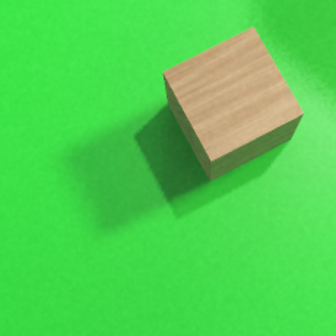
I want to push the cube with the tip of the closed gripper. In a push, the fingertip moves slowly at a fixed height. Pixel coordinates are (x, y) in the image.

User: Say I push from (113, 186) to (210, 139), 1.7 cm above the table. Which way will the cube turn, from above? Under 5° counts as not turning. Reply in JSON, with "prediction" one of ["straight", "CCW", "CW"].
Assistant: {"prediction": "CCW"}
